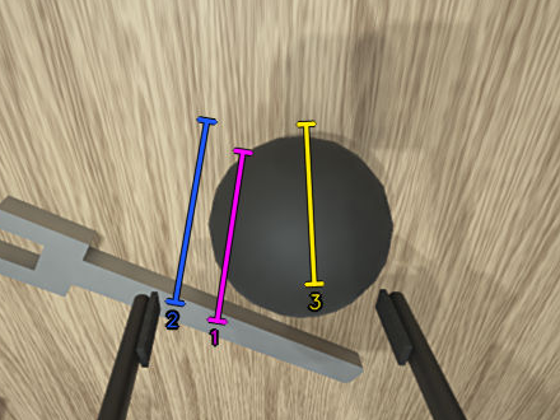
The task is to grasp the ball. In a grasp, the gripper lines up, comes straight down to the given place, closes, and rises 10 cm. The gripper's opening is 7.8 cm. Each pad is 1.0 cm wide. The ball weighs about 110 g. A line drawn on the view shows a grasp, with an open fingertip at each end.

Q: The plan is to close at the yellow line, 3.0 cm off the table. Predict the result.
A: It's held firmly, and lifts cleanly.
